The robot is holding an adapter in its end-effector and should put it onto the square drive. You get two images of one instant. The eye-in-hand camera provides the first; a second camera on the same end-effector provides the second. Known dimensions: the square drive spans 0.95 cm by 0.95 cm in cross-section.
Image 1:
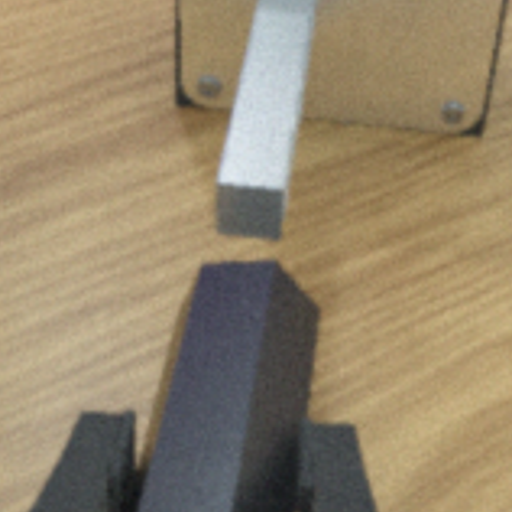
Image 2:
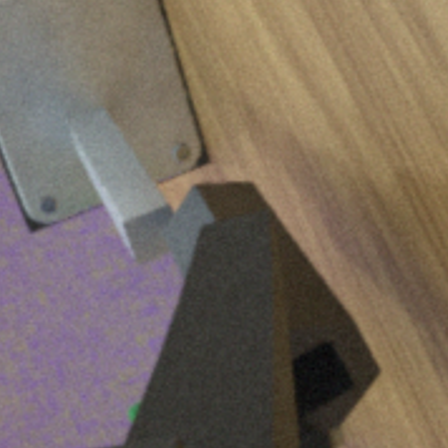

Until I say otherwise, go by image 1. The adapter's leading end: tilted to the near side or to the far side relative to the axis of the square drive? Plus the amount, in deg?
4 degrees to the far side
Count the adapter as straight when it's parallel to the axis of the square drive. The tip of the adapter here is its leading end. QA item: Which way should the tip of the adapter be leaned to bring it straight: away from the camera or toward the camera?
The tip should be leaned 4° toward the camera.
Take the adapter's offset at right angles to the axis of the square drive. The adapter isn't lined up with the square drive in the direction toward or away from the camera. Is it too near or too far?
Too far
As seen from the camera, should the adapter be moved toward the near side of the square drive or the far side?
near
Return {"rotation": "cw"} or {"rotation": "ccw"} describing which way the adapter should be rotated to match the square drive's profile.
{"rotation": "cw"}
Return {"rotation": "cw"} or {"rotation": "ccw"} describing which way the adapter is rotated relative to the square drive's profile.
{"rotation": "ccw"}
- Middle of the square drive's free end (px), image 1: (248, 212)
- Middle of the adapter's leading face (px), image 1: (248, 310)
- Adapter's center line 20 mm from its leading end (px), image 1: (228, 412)
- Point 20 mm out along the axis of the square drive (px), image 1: (229, 312)
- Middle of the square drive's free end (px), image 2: (153, 235)
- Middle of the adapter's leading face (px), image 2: (219, 228)
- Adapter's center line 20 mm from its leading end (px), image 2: (253, 285)
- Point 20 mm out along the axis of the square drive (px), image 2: (186, 286)
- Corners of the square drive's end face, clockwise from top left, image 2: (121, 222), (170, 203), (185, 246), (137, 266)
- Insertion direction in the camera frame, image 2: [-0.37, -0.24, 0.90]
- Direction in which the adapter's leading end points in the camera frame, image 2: [-0.30, -0.27, 0.91]
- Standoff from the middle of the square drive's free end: 9 mm
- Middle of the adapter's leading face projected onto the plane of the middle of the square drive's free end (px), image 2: (203, 207)
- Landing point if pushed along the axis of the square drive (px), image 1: (256, 267)
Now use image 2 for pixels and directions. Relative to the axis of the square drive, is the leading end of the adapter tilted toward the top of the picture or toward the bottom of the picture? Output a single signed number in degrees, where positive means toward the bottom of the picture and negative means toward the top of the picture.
-1
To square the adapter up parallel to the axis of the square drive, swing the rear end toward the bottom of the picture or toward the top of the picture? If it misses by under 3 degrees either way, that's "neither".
neither
